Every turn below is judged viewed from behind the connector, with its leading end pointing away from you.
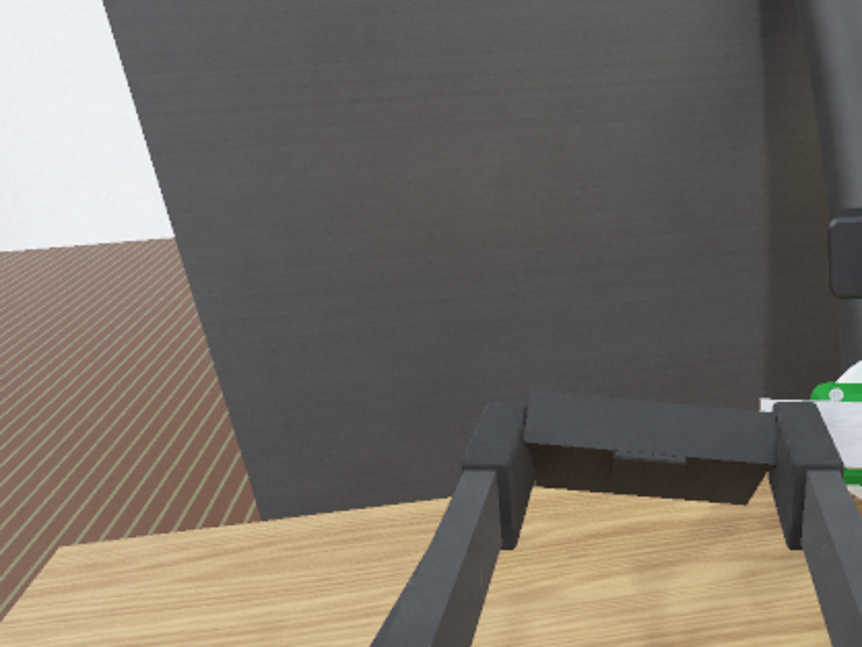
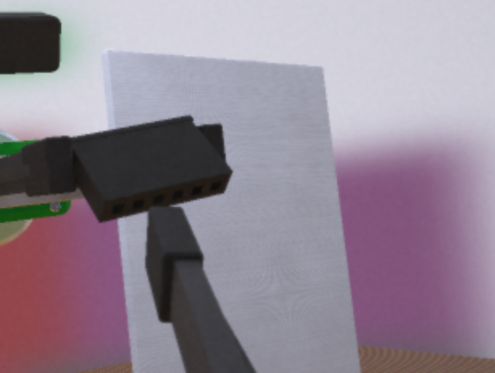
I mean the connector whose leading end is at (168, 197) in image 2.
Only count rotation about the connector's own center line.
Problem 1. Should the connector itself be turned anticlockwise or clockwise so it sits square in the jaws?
anticlockwise
